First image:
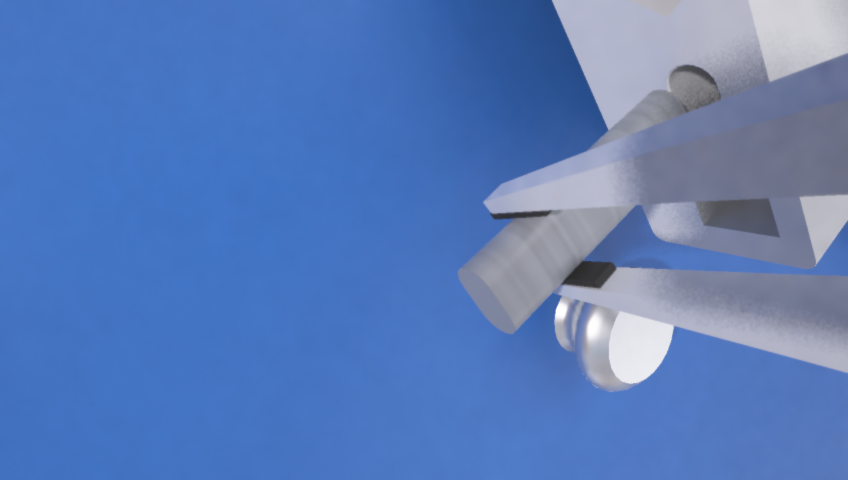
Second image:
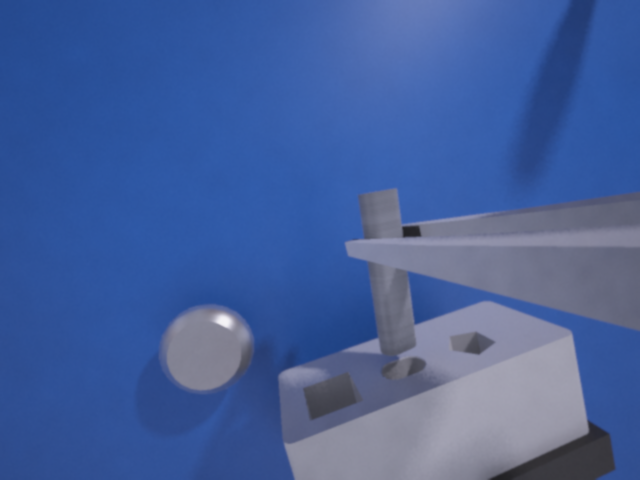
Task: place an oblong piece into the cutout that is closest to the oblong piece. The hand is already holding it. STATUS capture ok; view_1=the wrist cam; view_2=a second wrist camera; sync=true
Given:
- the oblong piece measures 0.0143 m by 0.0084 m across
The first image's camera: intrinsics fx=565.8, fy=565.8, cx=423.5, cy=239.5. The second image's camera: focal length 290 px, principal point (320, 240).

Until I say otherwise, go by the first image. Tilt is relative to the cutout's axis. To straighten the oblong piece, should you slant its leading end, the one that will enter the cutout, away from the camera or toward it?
toward

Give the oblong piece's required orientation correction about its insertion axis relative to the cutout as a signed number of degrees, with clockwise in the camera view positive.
13.4°

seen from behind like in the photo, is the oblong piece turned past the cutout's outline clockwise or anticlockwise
anticlockwise

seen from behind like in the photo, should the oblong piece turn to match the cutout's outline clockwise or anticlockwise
clockwise

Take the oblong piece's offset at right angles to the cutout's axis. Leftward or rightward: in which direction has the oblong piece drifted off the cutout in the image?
Leftward

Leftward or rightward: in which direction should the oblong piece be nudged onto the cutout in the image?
Rightward

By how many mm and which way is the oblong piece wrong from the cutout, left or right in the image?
1.2 mm left
